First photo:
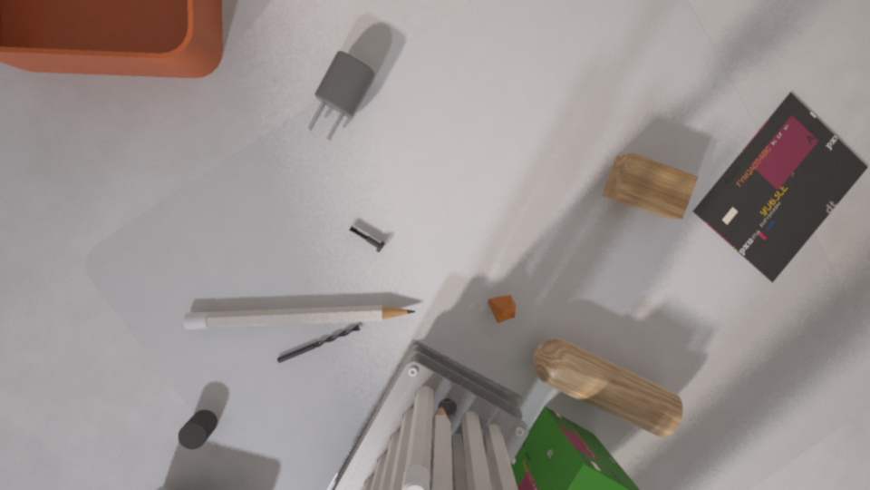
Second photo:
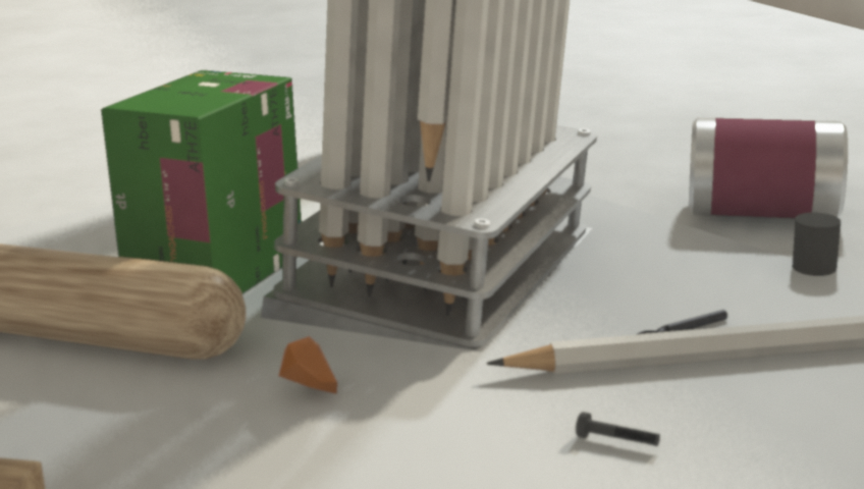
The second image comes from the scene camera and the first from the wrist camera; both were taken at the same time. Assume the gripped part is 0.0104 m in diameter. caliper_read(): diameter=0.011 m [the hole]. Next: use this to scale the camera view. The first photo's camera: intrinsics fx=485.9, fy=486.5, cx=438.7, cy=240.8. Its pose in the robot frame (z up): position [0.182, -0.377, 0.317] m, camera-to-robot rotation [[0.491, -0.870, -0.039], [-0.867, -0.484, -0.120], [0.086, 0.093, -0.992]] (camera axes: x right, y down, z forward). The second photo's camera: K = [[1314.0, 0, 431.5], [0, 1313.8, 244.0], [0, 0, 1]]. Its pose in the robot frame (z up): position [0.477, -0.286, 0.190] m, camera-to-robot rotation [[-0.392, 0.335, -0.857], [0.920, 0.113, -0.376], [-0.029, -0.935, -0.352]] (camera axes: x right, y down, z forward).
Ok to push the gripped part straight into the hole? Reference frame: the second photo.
Not yet. Shift the gripped part 0.41 cm left and 0.37 cm to the far side. Then slide it straight in.
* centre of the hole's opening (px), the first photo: (447, 407)
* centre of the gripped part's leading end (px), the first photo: (441, 406)
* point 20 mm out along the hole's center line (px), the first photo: (447, 421)
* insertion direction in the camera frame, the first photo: [0.00, -0.04, 1.00]
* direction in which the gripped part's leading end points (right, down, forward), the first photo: [0.01, -0.07, 1.00]
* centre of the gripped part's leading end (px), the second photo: (428, 181)
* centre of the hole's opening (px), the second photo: (415, 200)
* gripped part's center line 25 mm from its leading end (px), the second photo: (433, 109)
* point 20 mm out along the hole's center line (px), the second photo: (418, 145)
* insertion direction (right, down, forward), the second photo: [-0.07, 0.92, 0.39]
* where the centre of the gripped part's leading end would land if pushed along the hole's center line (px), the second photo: (426, 205)
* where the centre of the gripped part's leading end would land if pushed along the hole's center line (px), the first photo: (441, 400)
